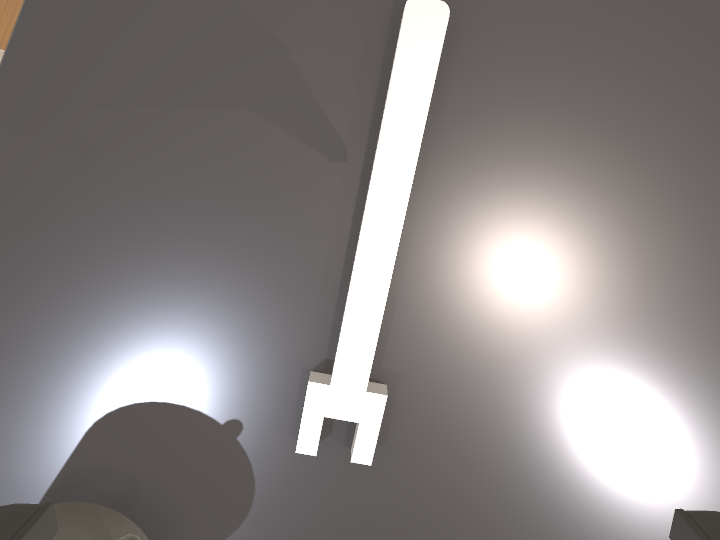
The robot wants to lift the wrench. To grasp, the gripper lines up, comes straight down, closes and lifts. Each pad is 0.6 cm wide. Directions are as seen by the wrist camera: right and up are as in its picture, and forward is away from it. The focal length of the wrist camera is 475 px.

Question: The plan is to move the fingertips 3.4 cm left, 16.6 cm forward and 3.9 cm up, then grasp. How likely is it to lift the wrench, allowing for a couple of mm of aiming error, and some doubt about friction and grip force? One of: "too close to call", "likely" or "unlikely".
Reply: too close to call

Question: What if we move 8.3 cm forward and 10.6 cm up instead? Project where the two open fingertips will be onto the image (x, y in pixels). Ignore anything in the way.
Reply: (208, 89) and (514, 90)

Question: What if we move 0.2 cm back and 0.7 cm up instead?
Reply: (50, 479) and (678, 485)

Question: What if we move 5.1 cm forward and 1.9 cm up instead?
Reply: (171, 354) and (552, 357)

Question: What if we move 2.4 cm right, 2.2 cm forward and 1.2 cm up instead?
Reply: (229, 409) and (715, 414)

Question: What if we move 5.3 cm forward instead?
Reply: (174, 420) and (549, 423)
